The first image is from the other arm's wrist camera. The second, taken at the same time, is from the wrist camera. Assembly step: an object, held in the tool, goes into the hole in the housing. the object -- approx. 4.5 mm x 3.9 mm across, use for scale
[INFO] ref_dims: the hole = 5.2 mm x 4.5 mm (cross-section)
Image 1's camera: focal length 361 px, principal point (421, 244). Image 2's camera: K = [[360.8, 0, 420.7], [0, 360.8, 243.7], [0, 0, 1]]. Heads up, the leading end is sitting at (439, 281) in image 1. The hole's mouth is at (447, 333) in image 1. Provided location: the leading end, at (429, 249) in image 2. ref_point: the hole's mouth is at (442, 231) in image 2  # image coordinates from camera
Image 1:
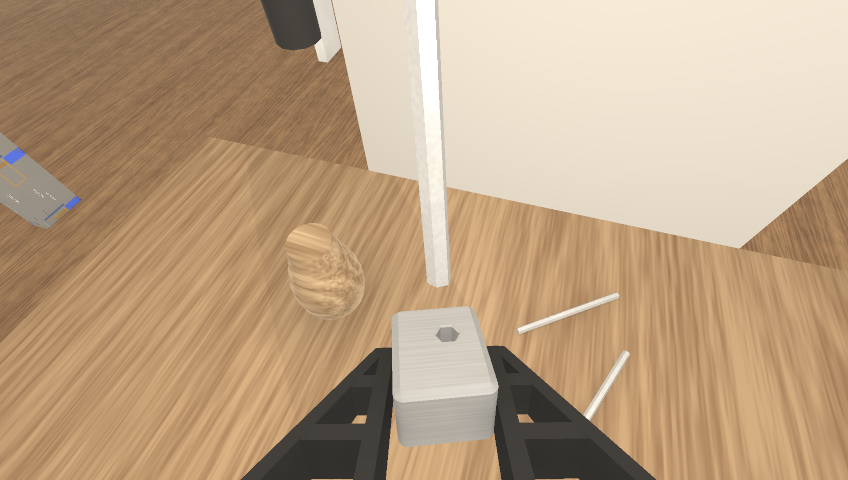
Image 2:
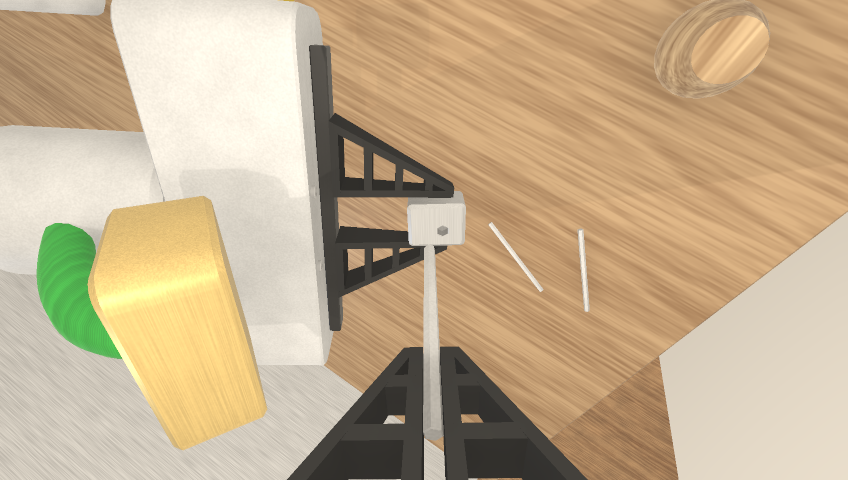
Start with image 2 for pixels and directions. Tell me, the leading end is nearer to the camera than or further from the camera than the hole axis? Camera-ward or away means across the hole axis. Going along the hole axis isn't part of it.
nearer

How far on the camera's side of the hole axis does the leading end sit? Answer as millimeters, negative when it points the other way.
+2.6

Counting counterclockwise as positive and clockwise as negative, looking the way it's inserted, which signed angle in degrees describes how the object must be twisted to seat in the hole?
-12°

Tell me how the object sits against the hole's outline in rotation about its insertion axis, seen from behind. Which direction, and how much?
Counterclockwise, 12 degrees

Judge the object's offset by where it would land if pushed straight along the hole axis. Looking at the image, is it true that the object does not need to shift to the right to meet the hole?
No

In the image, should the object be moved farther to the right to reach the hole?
Yes

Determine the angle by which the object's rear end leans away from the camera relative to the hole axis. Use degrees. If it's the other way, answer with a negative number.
-2

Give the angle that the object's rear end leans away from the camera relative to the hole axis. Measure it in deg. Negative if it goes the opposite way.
-2
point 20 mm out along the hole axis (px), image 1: (447, 257)
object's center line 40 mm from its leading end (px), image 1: (422, 23)
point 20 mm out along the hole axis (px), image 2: (445, 255)
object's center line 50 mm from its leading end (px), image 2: (431, 337)
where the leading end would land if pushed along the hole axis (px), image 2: (428, 227)
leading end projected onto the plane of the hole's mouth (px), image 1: (440, 354)
